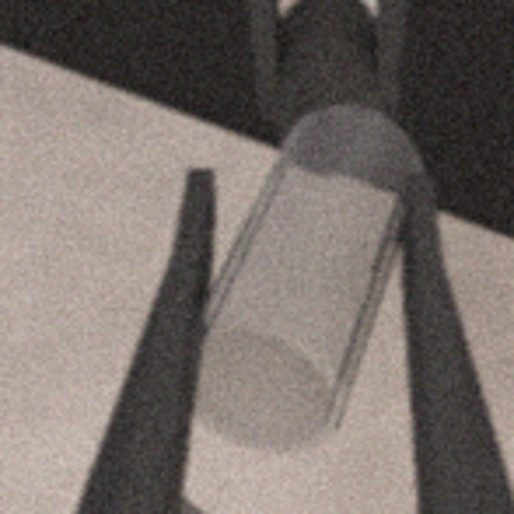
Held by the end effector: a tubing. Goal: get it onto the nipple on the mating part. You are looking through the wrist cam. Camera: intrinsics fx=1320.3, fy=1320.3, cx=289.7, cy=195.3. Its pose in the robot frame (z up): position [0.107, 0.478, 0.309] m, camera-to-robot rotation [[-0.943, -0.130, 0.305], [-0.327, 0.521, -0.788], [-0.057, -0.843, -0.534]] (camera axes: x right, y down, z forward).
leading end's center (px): (351, 164)
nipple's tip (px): (327, 140)
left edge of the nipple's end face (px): (283, 141)
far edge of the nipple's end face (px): (327, 177)
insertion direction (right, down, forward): [0.03, -0.57, 0.82]
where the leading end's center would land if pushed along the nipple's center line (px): (351, 140)
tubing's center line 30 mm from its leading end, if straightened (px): (355, 359)

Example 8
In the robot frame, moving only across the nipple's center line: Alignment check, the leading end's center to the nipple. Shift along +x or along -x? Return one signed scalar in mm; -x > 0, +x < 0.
-2.4

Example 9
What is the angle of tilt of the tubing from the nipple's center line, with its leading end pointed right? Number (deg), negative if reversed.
13

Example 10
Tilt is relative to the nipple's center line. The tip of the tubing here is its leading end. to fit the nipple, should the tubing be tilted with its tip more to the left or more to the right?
left

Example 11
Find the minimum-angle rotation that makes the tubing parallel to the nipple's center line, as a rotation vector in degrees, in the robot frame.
[-1, 0, 13]

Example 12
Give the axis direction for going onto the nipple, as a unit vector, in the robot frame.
[0.30, -0.95, 0.04]

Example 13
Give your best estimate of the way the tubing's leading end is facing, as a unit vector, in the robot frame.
[0.07, -1.00, 0.03]
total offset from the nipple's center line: 2.6 mm
